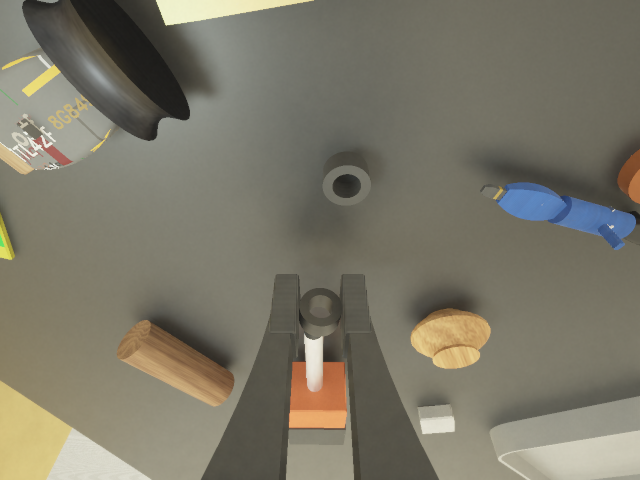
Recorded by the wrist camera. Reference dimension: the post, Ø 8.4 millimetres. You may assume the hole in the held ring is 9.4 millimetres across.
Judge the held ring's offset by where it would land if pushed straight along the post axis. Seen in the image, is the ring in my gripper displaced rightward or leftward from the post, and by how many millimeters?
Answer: Rightward, 2.2 mm
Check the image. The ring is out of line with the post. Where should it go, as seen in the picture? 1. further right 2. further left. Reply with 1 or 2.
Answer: 2
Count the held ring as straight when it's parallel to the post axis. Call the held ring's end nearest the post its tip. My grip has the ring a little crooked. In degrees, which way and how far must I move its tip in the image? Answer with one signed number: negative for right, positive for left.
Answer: -4°
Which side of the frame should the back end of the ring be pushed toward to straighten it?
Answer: Left
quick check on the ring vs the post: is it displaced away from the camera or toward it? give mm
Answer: toward the camera, 5.4 mm
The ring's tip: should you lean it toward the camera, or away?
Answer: toward
